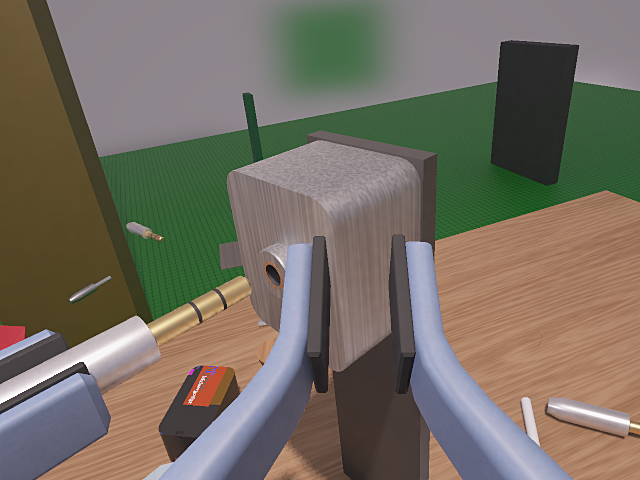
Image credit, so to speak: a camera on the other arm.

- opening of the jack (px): (273, 275)
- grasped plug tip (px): (247, 284)
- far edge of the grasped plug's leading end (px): (244, 286)
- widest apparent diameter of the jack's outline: 24 px
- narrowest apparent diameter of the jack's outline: 11 px
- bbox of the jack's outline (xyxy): [266, 264, 280, 286]
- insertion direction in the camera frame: [0.73, -0.38, 0.56]
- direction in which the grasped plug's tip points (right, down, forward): [0.72, -0.38, 0.58]
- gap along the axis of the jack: 8 mm
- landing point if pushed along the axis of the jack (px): (270, 272)
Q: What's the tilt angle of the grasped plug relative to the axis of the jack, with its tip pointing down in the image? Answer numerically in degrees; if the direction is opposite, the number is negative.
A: -1
